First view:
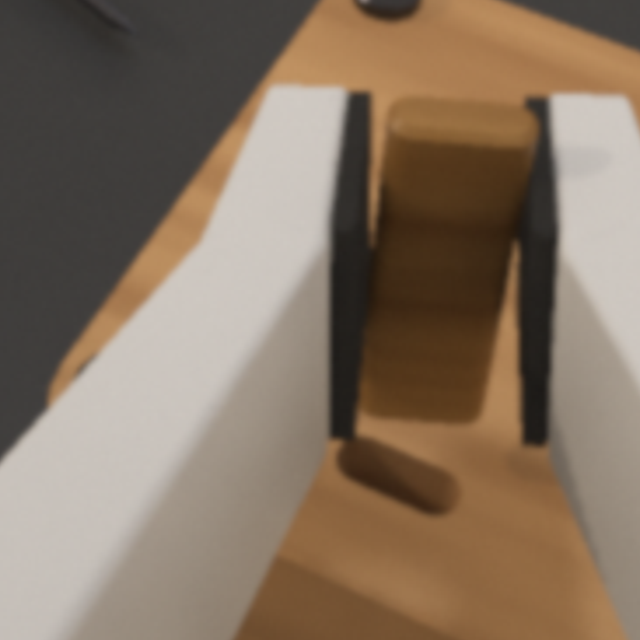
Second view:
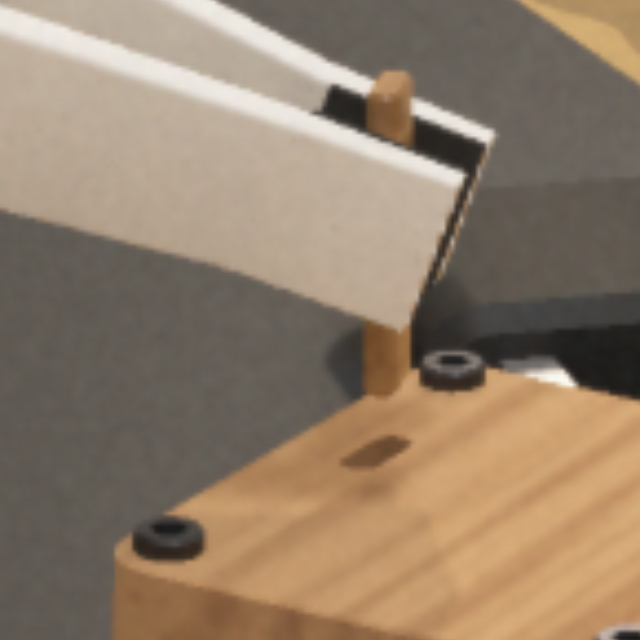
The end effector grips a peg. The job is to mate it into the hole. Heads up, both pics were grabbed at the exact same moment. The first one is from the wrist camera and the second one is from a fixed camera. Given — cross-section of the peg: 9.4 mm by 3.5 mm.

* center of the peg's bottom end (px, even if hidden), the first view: [418, 404]
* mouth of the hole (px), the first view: [398, 475]
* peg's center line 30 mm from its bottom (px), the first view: [462, 126]
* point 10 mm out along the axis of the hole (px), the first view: [413, 395]
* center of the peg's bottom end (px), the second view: [387, 383]
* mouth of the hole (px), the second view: [376, 452]
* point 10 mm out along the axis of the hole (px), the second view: [379, 358]
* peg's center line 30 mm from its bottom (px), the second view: [389, 92]
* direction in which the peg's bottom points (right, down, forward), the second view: [-0.04, 0.98, 0.19]
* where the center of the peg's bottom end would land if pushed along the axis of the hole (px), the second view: [384, 455]
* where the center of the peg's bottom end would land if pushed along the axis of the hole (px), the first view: [407, 464]
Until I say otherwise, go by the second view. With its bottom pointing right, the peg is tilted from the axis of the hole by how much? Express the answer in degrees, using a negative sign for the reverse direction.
+1
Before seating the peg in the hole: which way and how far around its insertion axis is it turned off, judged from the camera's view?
counterclockwise 21°
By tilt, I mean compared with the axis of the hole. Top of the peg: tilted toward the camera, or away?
Away
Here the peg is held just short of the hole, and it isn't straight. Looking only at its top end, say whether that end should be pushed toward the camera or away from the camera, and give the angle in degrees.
Toward the camera, 2°
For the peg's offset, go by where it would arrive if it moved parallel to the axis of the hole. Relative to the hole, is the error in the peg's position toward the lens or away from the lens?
Toward the lens
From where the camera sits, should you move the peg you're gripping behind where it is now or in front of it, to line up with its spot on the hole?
Behind
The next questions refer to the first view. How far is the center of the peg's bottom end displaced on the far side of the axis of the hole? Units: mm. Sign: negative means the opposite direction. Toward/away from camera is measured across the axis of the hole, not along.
+1.0
